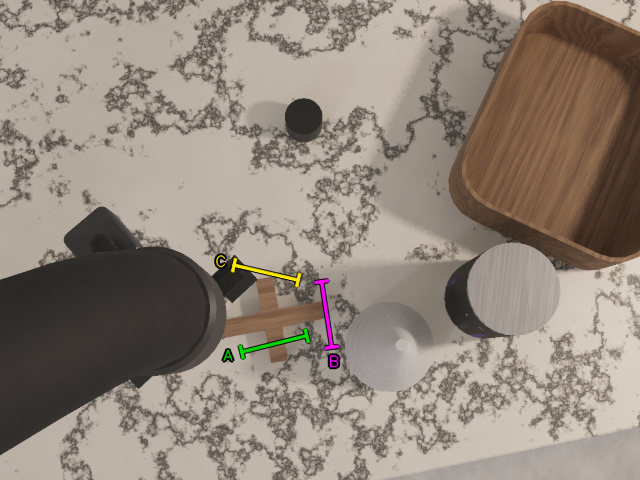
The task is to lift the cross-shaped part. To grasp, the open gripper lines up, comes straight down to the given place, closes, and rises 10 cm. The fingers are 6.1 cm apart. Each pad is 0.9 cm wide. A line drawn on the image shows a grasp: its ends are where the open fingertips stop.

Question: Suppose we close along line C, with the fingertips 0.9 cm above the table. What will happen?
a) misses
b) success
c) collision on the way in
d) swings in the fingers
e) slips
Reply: e
